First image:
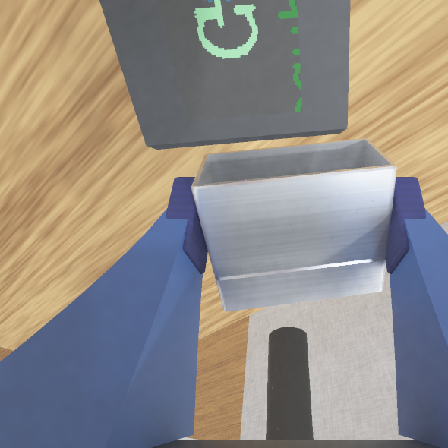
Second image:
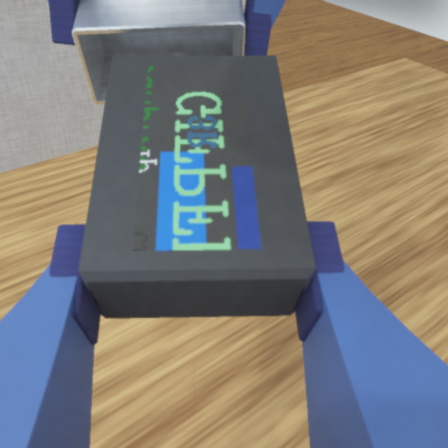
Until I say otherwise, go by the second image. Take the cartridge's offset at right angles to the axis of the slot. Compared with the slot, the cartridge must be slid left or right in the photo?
Left
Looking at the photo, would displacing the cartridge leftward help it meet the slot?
Yes
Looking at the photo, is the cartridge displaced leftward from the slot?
No
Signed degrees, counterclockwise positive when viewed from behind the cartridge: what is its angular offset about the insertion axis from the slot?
-2
